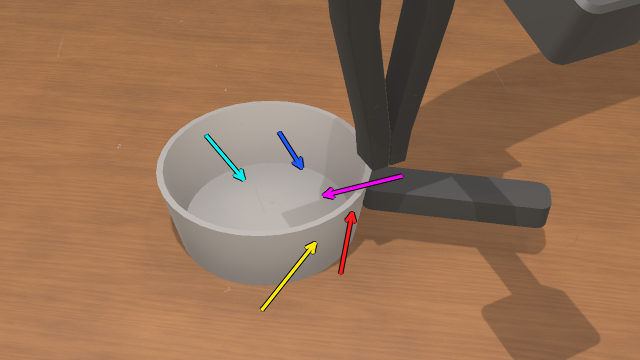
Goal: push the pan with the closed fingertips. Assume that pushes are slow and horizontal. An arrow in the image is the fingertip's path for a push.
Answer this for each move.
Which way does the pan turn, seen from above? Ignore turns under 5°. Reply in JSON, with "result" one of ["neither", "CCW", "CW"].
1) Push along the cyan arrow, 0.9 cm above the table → {"result": "neither"}
